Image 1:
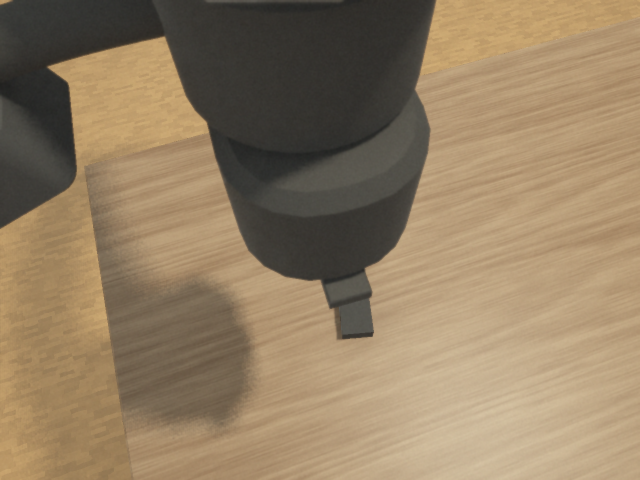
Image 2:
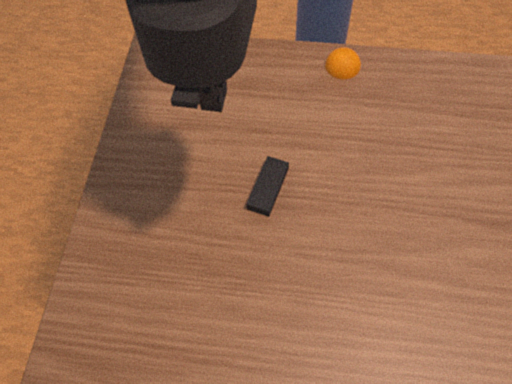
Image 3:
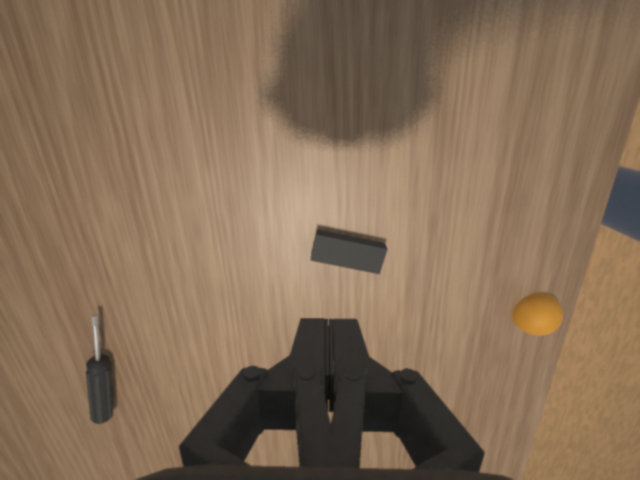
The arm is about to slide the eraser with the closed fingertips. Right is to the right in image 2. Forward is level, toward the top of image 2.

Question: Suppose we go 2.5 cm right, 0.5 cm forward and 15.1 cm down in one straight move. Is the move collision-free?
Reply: No
